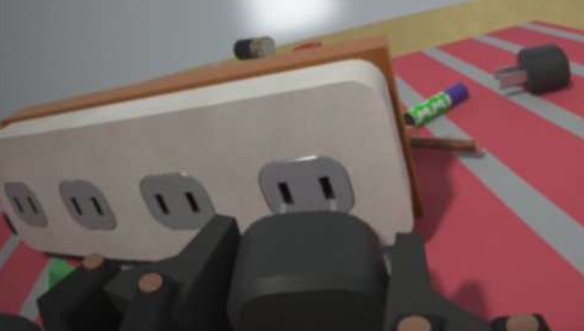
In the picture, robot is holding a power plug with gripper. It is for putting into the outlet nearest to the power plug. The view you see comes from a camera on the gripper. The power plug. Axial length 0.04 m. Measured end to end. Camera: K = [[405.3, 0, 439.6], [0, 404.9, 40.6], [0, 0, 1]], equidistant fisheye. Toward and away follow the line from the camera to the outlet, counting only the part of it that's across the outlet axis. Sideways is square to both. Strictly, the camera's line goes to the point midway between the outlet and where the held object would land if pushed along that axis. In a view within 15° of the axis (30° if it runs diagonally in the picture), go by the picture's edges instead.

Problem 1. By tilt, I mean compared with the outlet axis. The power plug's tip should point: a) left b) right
b

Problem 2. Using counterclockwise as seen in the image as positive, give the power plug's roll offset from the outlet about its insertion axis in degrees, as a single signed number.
-9

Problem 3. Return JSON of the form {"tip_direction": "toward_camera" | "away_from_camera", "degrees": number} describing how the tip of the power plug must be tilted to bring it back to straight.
{"tip_direction": "toward_camera", "degrees": 5}

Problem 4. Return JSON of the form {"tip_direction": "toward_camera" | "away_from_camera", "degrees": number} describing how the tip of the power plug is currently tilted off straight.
{"tip_direction": "away_from_camera", "degrees": 5}

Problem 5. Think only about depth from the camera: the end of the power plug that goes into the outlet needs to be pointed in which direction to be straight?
Toward the camera

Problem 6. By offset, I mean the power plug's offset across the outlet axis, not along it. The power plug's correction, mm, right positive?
-3 mm

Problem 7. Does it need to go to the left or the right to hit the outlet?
left

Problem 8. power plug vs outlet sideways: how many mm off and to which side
3 mm, right

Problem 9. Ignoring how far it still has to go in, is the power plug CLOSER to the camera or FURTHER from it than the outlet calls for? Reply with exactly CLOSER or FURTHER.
CLOSER
